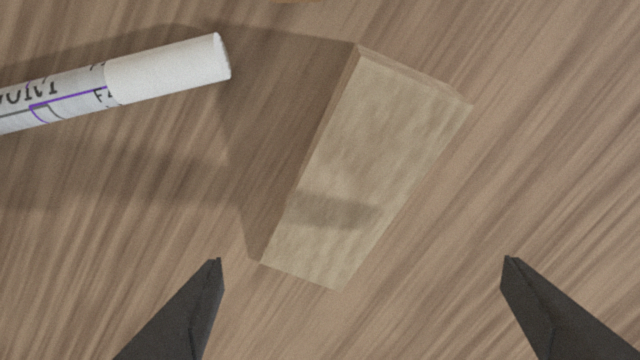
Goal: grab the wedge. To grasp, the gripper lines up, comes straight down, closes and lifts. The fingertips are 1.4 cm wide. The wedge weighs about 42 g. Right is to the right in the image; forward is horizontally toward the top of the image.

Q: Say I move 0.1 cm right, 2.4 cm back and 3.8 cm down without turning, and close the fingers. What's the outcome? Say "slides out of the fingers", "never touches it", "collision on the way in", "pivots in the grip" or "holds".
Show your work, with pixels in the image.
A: Open fingertips: (247, 270) and (464, 268)
Their height above the table: 0.5 cm
Way in: clear.
The fingers overlap it by 0.4 cm from their tips.
They meet a corner or a slope.
That's too steep for friction to hold.
Answer: slides out of the fingers
